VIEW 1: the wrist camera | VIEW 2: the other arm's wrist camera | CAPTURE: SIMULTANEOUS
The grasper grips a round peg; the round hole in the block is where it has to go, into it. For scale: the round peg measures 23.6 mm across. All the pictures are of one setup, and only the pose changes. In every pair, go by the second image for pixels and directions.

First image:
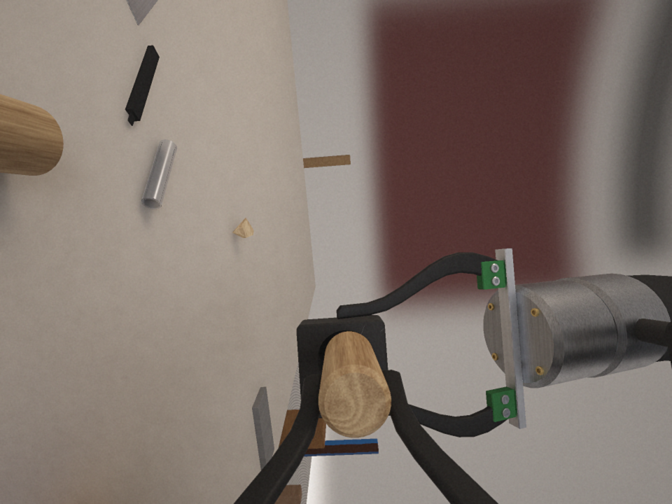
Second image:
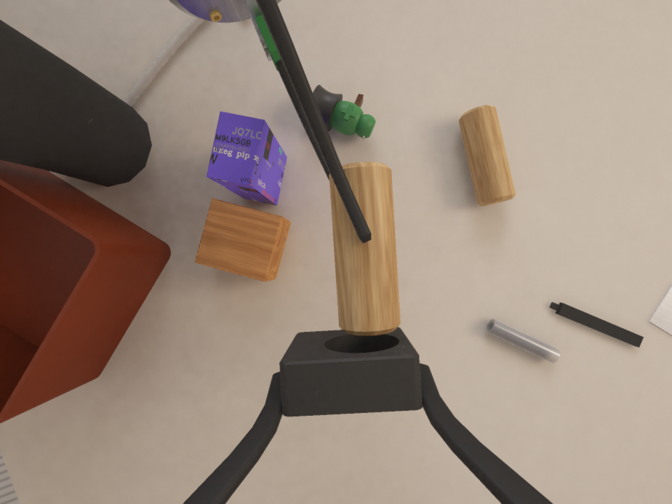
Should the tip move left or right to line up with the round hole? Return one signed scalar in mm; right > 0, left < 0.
-4
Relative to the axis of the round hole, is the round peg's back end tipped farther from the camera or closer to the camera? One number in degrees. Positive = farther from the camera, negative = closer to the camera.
-1
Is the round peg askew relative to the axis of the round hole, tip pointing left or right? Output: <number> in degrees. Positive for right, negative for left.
0

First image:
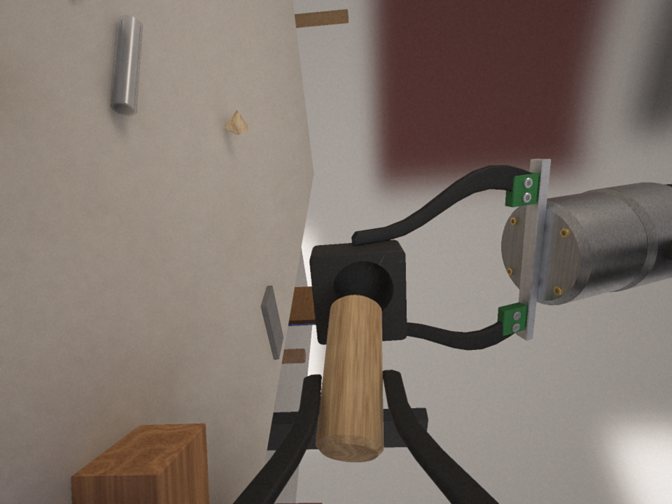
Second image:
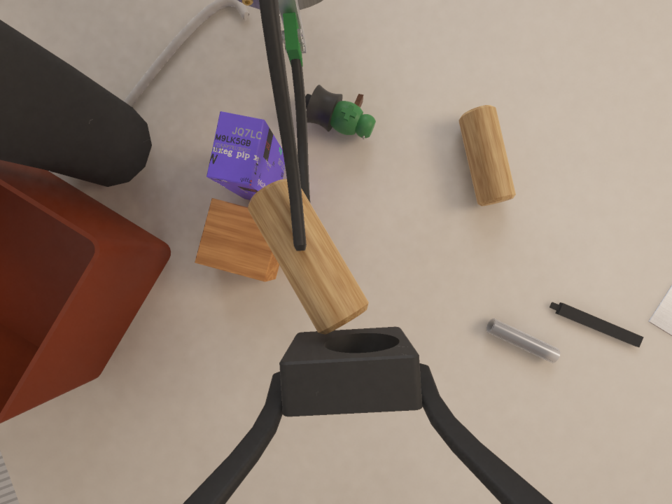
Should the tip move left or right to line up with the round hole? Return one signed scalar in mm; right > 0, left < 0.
6
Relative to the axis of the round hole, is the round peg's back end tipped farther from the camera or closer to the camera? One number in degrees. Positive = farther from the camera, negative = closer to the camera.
7
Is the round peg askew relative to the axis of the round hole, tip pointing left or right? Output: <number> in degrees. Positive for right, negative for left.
27

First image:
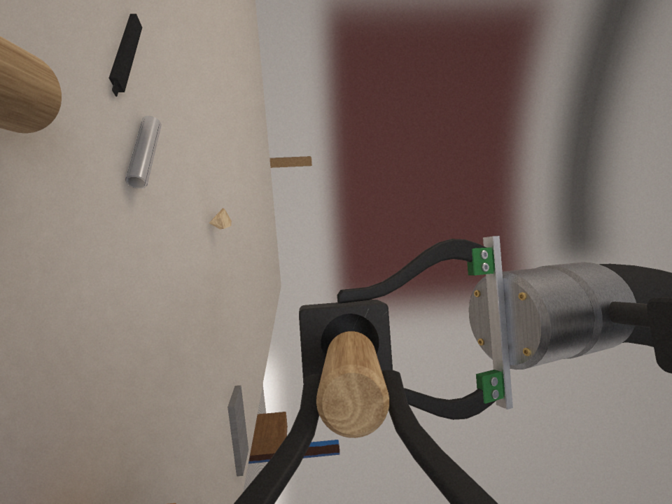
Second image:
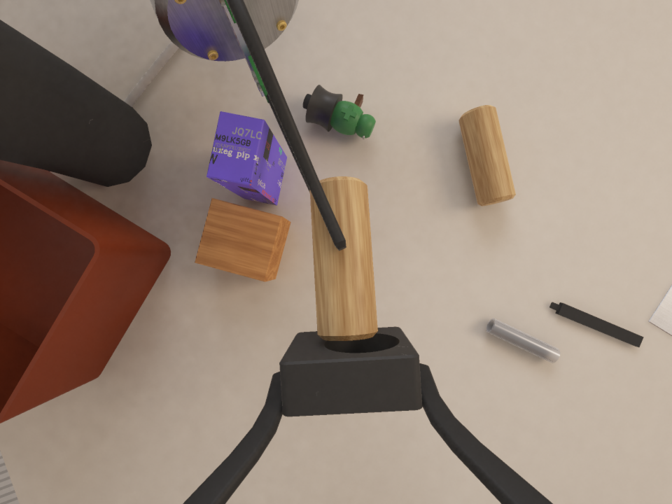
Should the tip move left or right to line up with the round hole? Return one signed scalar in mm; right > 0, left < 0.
5
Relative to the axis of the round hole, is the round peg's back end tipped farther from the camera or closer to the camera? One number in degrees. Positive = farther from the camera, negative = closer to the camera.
7
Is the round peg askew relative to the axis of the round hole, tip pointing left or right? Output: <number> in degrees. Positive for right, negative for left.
0

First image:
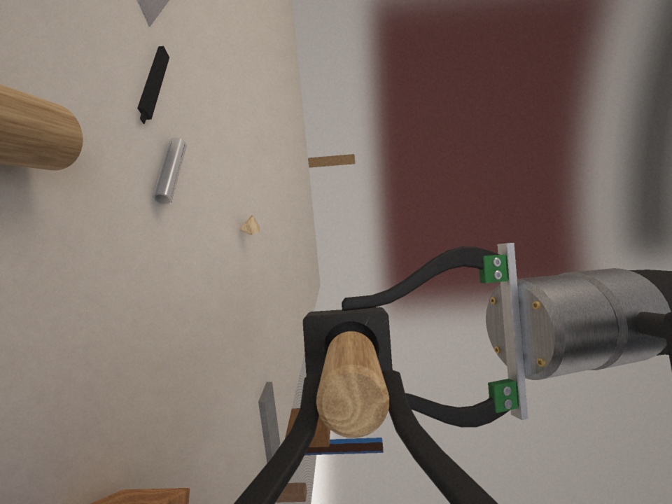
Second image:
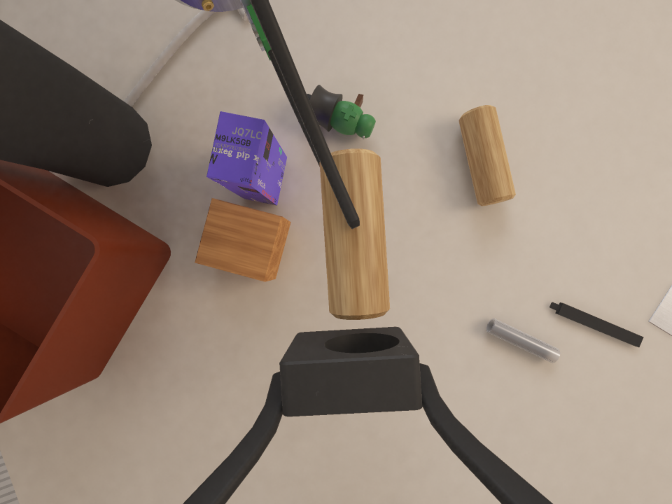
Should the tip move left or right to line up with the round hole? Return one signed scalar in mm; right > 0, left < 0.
0
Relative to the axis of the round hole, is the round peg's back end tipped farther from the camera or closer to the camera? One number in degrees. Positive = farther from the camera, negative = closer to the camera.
0
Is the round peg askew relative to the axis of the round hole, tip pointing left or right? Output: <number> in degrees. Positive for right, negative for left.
0
